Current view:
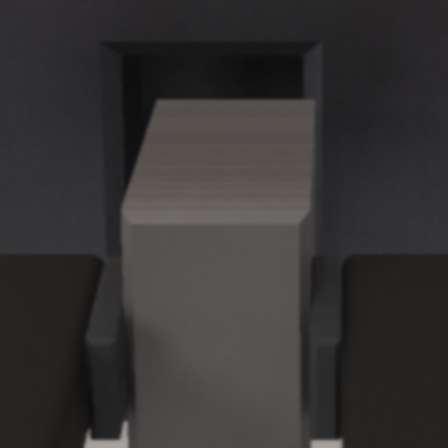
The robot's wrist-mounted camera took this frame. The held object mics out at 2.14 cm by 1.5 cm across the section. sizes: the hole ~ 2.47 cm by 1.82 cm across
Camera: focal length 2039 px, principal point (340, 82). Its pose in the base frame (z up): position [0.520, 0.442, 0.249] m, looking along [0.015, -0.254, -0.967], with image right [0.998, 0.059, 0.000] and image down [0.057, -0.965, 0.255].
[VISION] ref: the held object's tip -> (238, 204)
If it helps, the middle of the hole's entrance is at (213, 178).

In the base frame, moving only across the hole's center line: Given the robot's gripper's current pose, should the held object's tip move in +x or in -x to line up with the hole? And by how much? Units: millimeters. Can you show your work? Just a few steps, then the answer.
Move right ≈ -2.9 mm, along [0.99, -0.12, 0.00]
Move away from the camera ≈ 0.6 mm, along [-0.12, -0.99, 0.00]
x: -2.9 × 0.99 + 0.6 × -0.12 = -2.9 mm
Answer: 2.9 mm -x

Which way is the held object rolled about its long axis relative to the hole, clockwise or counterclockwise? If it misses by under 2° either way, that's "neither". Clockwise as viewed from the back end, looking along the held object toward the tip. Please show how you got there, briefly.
Across its tip, its midline runs from (169, 204) to (306, 204)
Matched to the hole, that would run from (169, 204) to (306, 204)
So it's rolled about 0°
Answer: neither

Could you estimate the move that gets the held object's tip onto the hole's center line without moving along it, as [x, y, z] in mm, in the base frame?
[-2.9, -0.2, 0.0]

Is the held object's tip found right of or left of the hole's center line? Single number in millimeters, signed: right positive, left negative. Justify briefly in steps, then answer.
Tip at (238, 204), hole at (213, 178)
Gap along the axis ≈ 8.3 mm
Pushed straight in, it lands at (242, 178)
Its miss has a component of 28.5 px right
Scale that way ≈ 9.96 px/mm
Offset = 28.5 / 9.96 = 2.9 mm
Answer: 2.9

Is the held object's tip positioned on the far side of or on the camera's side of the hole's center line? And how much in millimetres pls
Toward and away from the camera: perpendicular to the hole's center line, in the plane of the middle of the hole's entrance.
0.6 mm to the camera's side

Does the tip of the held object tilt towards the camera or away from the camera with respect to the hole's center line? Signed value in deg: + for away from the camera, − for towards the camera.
0

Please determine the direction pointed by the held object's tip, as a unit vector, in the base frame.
[0.00, 0.00, -1.00]

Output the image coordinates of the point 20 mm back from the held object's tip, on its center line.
(227, 276)

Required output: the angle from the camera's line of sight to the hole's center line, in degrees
18

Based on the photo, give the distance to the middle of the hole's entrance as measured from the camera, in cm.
20.6 cm

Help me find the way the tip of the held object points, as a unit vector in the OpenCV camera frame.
[0.00, -0.26, 0.97]

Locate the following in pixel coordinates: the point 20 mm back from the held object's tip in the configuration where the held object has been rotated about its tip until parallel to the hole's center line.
(227, 275)
